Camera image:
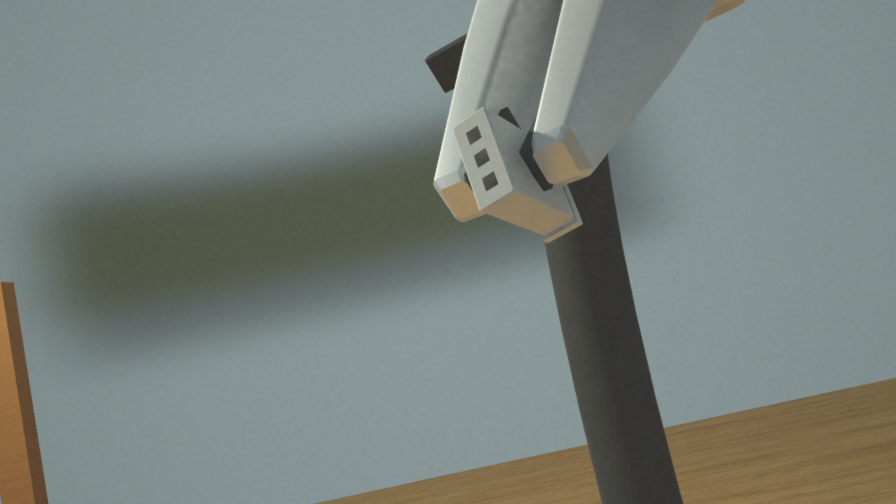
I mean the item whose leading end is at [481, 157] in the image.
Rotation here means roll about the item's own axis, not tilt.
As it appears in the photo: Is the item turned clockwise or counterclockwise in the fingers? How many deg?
Counterclockwise, 11°
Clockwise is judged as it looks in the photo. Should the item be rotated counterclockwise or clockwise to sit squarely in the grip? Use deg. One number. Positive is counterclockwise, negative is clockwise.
-11
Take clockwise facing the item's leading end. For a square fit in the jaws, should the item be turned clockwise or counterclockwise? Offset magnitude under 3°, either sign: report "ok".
Clockwise
